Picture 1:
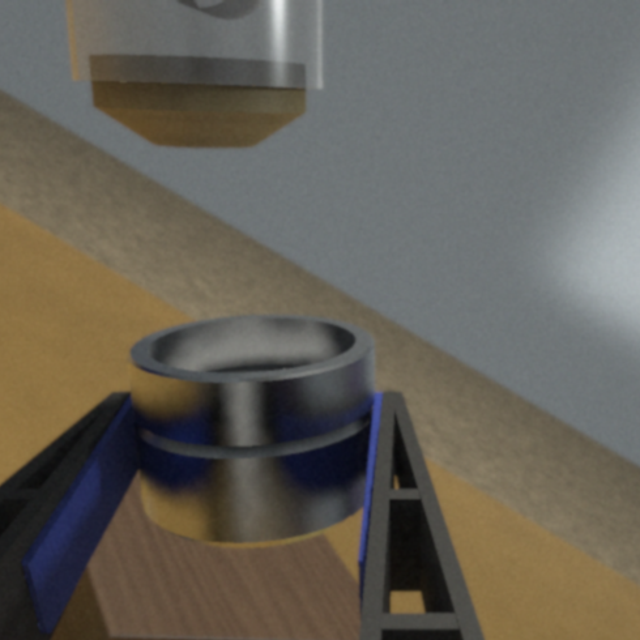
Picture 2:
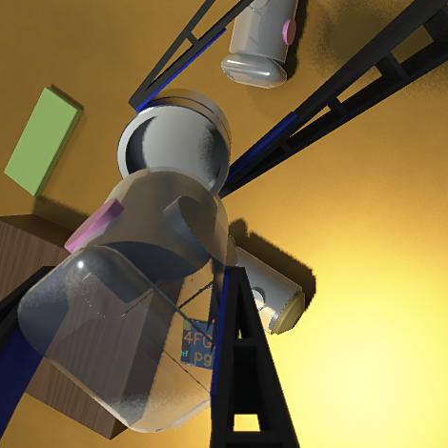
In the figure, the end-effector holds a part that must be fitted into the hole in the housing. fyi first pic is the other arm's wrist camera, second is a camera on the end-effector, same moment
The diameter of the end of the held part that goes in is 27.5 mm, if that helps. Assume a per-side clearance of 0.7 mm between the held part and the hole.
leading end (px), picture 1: [204, 145]
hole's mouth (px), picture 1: [254, 342]
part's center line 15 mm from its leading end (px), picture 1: [199, 26]
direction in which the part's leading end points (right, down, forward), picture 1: [-0.03, 0.95, 0.30]
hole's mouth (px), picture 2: [173, 160]
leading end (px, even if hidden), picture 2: [169, 214]
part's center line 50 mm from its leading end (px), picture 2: [135, 315]
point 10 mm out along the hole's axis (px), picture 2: [169, 171]
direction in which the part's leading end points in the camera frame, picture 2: [-0.01, -0.38, 0.92]
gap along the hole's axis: 27.1 mm
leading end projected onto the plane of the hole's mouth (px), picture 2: [180, 178]
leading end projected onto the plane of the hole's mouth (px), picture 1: [218, 337]
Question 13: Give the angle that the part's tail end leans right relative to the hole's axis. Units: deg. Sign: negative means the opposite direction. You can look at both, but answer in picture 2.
-1.0
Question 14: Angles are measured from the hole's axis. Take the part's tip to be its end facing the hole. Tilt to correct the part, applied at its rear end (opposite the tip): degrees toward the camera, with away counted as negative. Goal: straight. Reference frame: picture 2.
-2.0°
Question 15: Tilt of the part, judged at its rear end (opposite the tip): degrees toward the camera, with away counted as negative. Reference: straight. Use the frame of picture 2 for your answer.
2.0°
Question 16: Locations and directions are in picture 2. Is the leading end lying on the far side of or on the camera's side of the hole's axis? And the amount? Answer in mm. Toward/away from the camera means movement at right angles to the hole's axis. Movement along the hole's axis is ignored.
far side, 4.9 mm
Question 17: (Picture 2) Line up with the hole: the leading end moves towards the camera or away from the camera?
towards
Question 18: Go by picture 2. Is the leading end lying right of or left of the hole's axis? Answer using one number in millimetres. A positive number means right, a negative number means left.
3.7
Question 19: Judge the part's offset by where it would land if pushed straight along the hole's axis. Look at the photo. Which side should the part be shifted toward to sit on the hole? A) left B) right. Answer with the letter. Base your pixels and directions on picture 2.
A
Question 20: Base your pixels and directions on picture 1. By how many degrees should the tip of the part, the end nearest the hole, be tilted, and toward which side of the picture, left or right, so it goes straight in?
1.5° to the right
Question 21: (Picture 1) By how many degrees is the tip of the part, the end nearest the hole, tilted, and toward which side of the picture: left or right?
1.5° to the left
